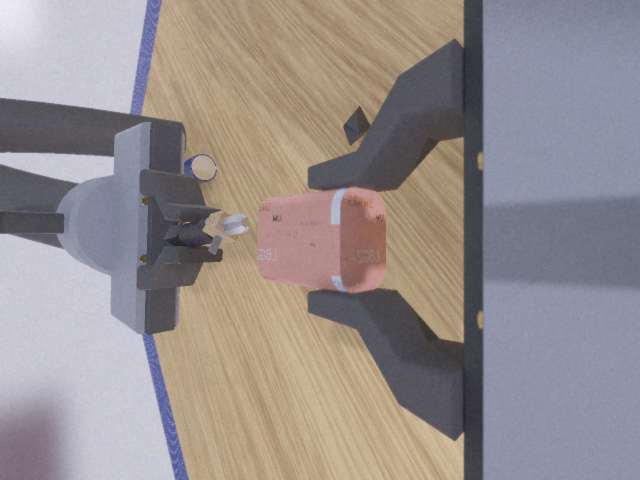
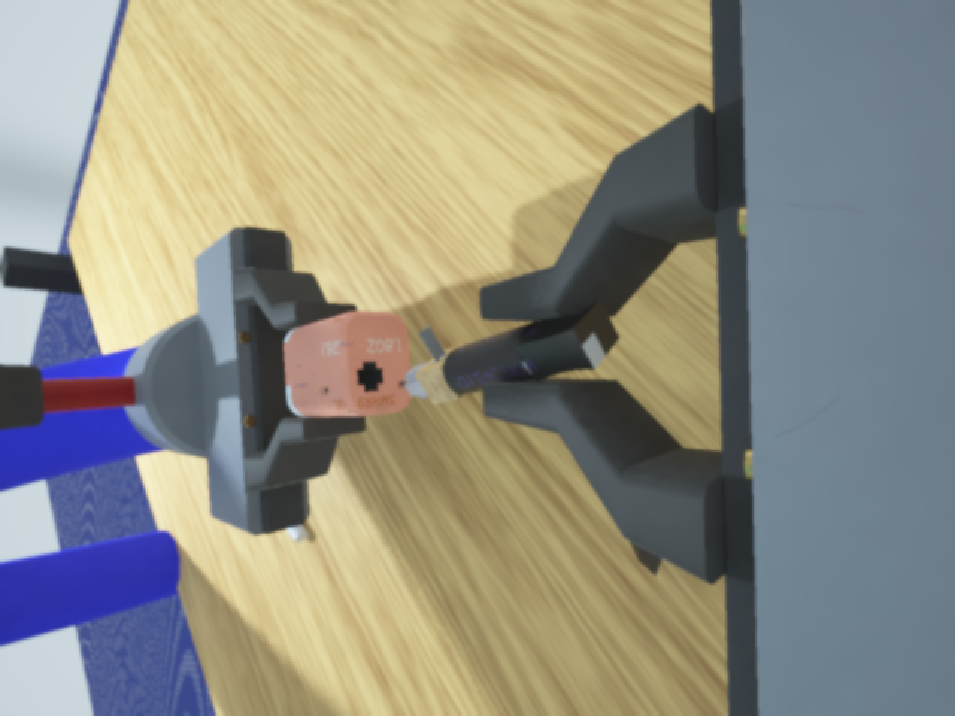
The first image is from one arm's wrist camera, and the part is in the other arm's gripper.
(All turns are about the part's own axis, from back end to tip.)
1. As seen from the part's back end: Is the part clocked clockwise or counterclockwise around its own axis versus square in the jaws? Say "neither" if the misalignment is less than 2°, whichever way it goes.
Counterclockwise

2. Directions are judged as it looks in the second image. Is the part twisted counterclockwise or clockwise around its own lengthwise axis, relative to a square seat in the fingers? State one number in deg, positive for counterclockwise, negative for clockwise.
30

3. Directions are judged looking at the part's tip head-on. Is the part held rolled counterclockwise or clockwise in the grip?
Clockwise
